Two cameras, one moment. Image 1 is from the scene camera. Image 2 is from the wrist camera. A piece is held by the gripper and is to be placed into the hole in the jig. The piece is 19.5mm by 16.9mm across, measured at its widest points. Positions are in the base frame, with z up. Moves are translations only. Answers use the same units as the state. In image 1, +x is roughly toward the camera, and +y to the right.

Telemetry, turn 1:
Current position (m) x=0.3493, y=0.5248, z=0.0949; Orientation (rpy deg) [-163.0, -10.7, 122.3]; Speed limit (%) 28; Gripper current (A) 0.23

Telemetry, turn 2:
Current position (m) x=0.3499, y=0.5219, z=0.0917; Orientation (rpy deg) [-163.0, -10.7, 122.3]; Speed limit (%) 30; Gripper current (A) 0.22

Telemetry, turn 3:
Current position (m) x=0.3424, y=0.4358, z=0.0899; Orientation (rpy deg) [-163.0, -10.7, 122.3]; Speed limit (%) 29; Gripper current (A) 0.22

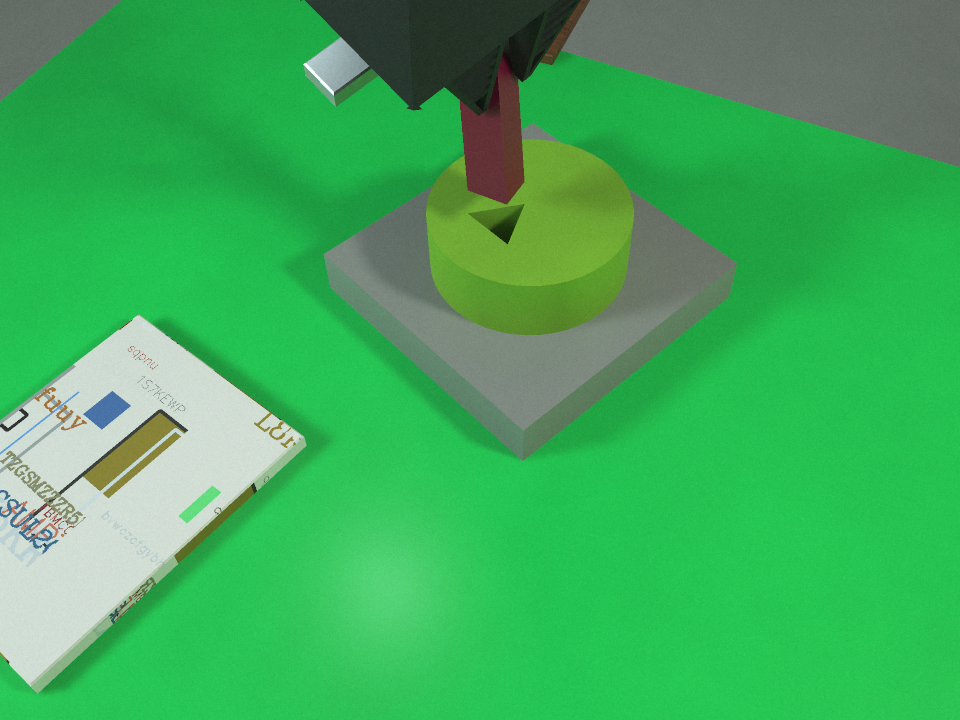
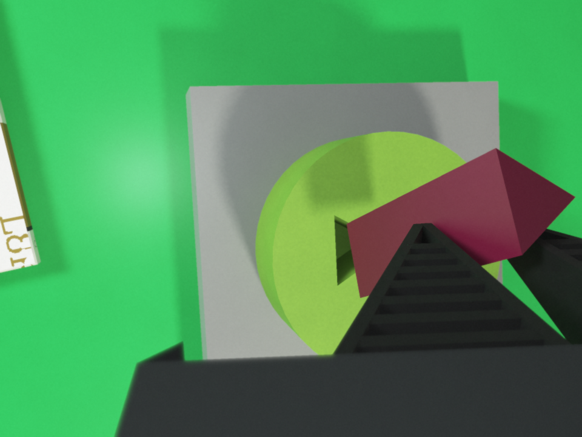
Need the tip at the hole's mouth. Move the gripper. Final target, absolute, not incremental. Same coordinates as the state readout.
x=0.3414, y=0.4360, z=0.0758
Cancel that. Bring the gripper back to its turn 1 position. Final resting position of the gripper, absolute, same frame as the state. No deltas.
x=0.3493, y=0.5248, z=0.0949
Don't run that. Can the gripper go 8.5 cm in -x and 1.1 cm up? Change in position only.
x=-0.0850, y=0.0000, z=0.0110
